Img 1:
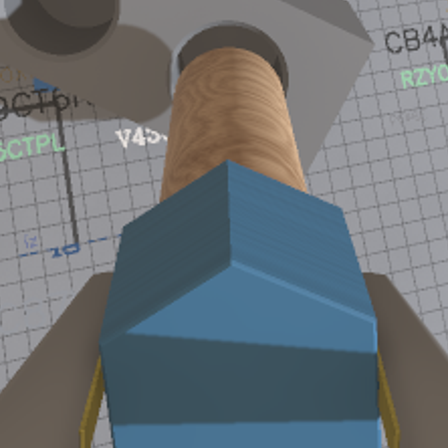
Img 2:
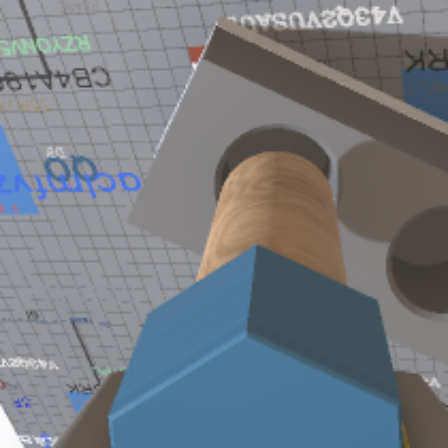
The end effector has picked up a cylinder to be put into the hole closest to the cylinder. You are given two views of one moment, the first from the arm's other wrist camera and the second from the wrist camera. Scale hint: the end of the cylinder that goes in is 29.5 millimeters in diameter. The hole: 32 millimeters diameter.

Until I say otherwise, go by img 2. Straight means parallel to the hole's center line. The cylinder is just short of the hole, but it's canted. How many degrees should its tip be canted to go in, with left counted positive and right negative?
+1.8°

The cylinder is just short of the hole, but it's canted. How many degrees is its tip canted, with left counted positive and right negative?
-1.8°

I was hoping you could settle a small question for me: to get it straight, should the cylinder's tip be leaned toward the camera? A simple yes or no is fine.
Yes

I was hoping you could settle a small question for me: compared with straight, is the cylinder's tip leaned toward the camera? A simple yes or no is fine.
No
